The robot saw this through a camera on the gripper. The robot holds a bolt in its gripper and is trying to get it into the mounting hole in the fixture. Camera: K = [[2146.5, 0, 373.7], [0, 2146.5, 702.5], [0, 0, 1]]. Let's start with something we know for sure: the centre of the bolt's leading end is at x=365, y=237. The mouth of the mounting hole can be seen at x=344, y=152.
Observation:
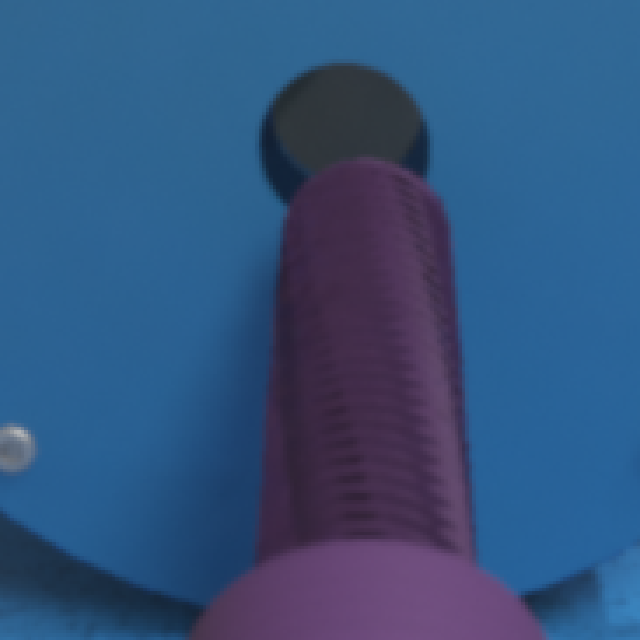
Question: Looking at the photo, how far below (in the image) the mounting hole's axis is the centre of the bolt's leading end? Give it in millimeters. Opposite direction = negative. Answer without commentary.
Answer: 8.3

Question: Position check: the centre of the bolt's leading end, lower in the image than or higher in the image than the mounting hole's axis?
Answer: Lower

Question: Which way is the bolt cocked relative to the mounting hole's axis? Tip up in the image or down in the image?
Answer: Up

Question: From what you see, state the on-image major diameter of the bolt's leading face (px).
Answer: 157 px

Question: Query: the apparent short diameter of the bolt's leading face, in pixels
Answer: 146 px

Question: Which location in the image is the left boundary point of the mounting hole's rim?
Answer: x=257, y=152

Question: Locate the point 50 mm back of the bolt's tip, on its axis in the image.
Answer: x=366, y=449

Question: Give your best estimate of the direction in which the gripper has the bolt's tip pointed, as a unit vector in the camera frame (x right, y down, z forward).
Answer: [0.00, -0.58, 0.81]

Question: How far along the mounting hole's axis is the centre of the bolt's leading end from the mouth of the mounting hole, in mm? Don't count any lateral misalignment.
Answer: Hard to tell when looking along the axis: roughly 5 to 32 mm. A side view would help.

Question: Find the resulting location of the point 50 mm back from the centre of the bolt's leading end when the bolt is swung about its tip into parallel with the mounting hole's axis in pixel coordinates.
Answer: x=364, y=342

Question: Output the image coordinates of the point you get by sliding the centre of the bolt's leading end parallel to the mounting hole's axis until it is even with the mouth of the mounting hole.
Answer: x=365, y=224
